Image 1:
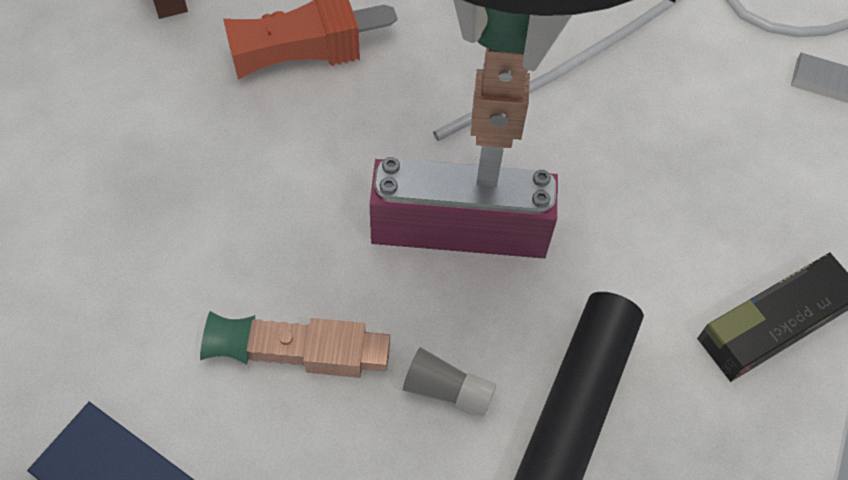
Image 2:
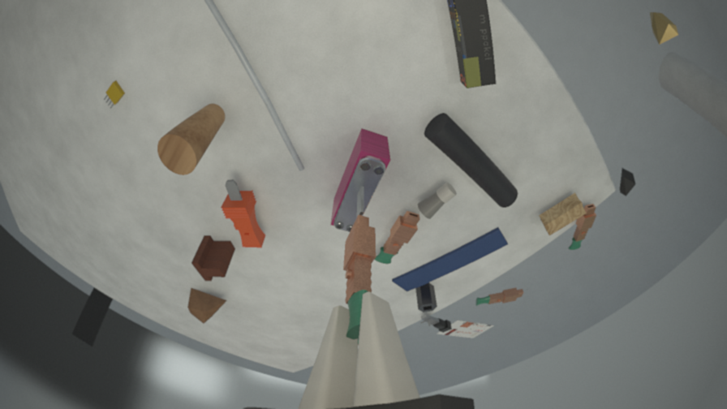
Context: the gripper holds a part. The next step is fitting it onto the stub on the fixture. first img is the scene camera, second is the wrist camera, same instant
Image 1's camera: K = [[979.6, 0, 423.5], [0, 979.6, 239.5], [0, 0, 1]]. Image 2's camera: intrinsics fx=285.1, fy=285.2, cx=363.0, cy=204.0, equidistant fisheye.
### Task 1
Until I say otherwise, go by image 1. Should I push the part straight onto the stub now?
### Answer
Yes. It's lined up and straight, so push it straight on.

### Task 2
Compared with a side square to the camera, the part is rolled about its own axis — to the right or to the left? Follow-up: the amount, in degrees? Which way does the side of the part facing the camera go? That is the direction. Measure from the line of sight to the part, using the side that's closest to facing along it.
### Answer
Right, 5°

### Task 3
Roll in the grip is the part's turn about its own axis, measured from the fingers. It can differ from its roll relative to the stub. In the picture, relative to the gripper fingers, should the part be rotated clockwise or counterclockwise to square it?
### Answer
It should be rotated clockwise.

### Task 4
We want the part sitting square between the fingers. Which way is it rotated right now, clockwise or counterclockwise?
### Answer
Right now it's rotated counterclockwise, by 26°.

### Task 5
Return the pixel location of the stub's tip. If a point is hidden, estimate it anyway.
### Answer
(492, 147)

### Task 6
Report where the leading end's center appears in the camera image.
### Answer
(494, 139)

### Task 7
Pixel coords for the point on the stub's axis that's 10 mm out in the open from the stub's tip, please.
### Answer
(495, 130)

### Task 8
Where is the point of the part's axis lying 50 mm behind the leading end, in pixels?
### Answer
(509, 42)

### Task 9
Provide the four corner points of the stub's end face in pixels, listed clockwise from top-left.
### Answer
(481, 144), (503, 145), (503, 150), (481, 148)

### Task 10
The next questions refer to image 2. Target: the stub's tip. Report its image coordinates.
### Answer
(360, 216)

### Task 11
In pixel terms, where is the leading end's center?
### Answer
(360, 222)

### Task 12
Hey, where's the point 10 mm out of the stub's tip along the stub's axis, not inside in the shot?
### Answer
(359, 228)

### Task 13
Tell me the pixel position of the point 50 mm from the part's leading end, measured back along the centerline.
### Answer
(357, 299)

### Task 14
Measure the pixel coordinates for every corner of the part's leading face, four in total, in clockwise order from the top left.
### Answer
(358, 214), (369, 217), (362, 231), (351, 228)

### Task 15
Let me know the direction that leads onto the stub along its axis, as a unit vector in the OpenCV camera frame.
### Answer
[0.01, -0.66, 0.75]

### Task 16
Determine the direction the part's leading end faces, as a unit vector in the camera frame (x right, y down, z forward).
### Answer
[0.01, -0.66, 0.75]

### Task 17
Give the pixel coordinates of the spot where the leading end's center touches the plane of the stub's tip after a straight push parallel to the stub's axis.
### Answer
(360, 216)

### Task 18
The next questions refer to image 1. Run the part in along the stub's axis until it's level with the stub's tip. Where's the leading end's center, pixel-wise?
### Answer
(492, 147)
